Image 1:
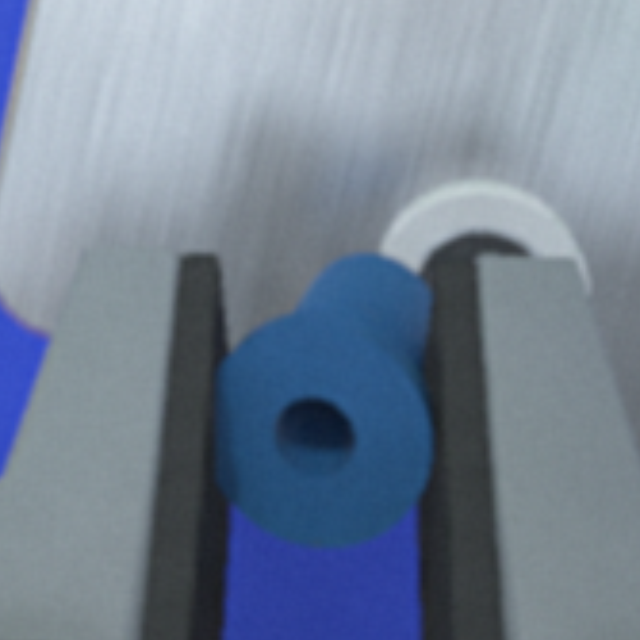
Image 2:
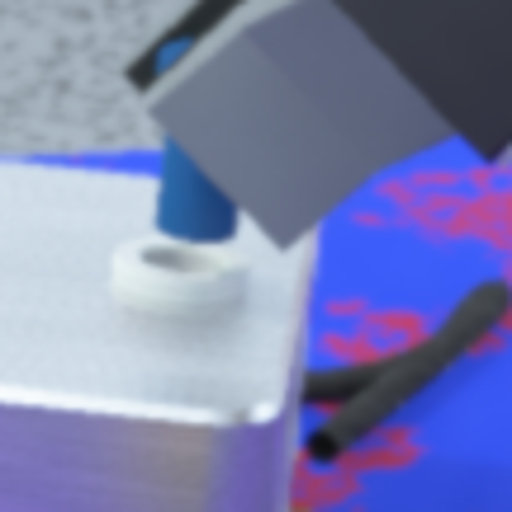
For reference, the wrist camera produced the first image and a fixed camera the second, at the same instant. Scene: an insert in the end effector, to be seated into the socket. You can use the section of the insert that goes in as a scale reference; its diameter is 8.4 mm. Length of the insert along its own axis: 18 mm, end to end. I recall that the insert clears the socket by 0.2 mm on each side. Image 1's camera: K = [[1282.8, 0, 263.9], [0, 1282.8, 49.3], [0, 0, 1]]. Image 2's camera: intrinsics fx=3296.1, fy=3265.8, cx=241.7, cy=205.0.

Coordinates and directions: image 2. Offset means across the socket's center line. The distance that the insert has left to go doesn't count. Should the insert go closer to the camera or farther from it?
Farther
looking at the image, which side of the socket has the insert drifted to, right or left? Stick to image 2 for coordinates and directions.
right
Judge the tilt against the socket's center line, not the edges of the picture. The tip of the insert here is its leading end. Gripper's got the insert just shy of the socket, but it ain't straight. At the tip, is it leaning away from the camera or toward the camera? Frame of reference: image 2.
Away
